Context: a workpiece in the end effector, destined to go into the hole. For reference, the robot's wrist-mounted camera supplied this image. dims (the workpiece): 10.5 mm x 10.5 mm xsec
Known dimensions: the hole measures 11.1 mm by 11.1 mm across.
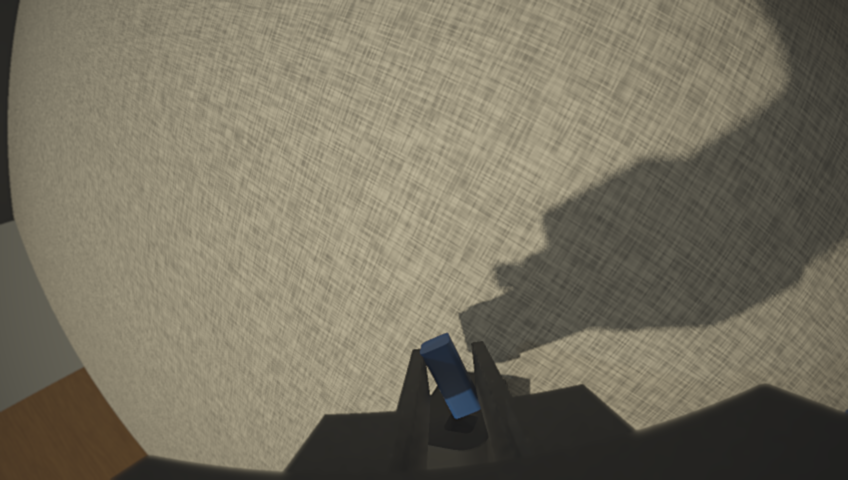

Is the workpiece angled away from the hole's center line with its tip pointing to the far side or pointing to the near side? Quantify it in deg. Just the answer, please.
Near side, 6.5°

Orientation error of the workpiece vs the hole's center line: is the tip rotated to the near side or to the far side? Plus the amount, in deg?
Near side, 6.5°

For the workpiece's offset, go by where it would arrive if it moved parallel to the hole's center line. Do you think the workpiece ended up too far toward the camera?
Yes

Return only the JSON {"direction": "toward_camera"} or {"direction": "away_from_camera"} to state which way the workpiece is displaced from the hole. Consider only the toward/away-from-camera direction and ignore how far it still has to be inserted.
{"direction": "toward_camera"}

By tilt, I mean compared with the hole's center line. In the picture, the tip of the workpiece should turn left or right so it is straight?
left

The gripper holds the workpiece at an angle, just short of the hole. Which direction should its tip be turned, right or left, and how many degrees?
Left, 18.6 degrees

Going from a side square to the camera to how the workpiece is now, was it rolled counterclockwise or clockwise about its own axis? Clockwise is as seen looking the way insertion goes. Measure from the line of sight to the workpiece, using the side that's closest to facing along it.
Clockwise

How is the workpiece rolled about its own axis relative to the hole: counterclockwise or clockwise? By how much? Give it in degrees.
Counterclockwise, 23.2°

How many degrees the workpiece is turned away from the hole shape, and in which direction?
23.2° counterclockwise

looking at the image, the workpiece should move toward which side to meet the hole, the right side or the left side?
the left side
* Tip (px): [467, 406]
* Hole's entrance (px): [461, 422]
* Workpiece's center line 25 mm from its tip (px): [438, 349]
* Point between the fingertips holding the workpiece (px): [450, 370]
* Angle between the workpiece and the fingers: 81.6°
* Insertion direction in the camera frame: [0.12, 0.97, 0.23]
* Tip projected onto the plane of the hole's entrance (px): [468, 423]
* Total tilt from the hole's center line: 19.6°
